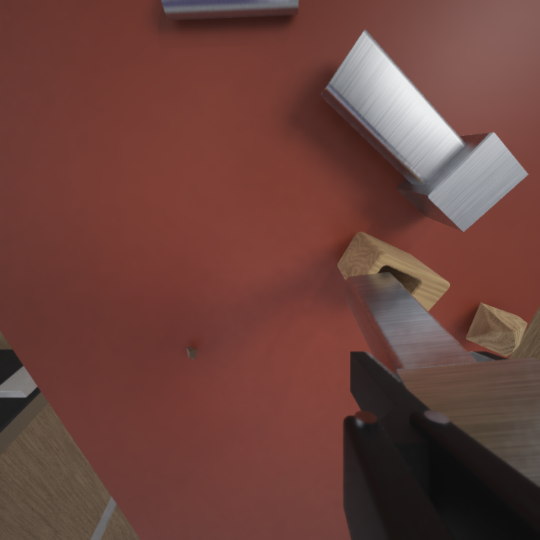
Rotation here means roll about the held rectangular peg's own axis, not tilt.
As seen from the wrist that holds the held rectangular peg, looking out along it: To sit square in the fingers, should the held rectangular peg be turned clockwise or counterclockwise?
clockwise

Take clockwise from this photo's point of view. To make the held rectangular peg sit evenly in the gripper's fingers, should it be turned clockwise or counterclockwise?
clockwise
